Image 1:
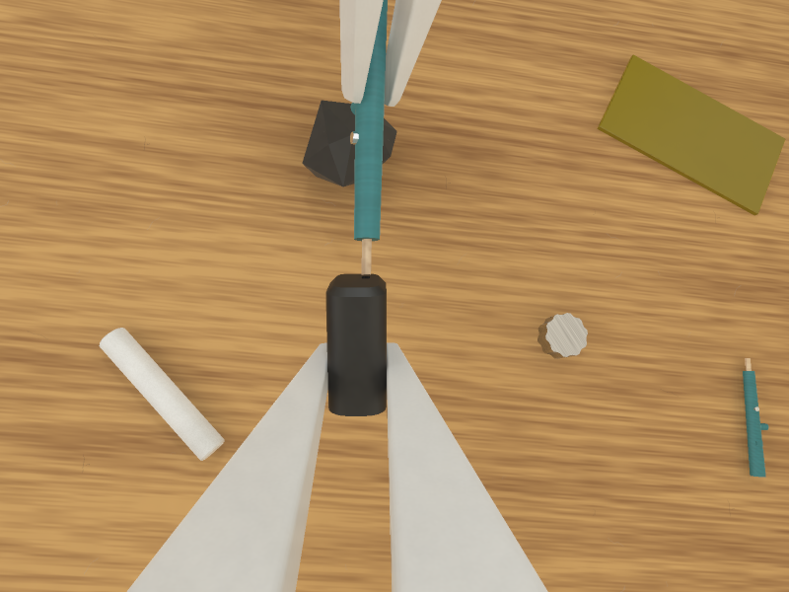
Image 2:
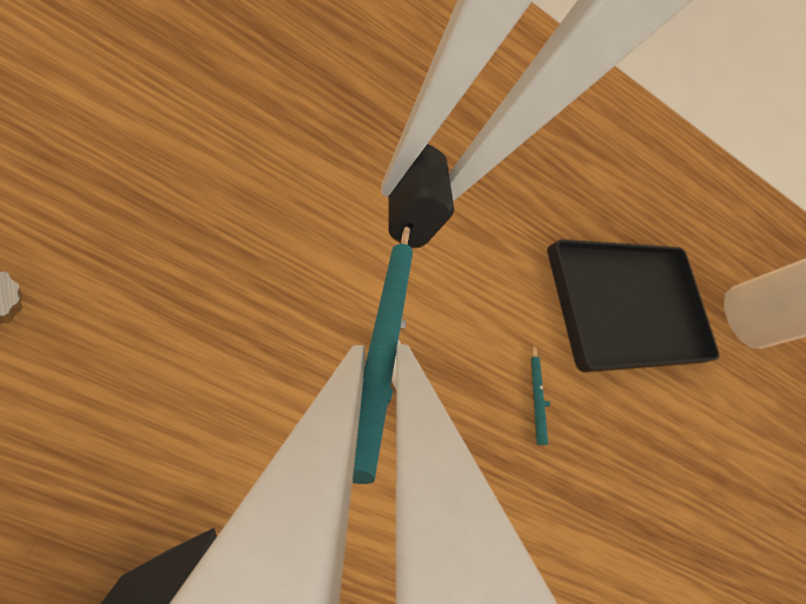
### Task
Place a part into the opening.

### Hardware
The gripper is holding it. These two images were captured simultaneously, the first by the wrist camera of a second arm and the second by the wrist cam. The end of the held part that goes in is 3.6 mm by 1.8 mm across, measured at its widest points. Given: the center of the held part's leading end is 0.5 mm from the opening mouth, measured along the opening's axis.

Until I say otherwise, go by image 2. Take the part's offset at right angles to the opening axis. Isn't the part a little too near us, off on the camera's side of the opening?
No
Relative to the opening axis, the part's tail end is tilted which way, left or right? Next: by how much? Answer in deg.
left, 9.5°
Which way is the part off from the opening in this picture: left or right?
left
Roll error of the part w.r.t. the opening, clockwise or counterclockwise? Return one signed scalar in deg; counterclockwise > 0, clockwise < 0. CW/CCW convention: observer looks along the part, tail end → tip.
20.2
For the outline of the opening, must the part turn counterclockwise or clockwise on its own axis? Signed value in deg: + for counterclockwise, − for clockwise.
-20.2
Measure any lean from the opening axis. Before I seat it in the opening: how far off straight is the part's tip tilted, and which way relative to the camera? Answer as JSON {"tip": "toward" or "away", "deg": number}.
{"tip": "toward", "deg": 10.4}
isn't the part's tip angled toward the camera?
yes
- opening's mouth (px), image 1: (365, 277)
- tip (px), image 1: (366, 274)
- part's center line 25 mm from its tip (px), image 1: (368, 175)
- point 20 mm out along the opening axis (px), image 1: (365, 195)
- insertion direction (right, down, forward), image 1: [0.00, 0.98, 0.22]
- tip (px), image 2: (406, 230)
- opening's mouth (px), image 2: (408, 227)
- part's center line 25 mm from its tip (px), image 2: (393, 294)
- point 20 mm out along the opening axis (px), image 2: (410, 269)
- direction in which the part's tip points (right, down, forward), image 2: [0.15, -0.79, 0.59]
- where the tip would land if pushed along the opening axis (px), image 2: (406, 229)
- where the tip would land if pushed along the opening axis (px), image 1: (366, 276)
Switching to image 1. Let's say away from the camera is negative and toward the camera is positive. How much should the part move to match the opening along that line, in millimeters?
+1.0 mm
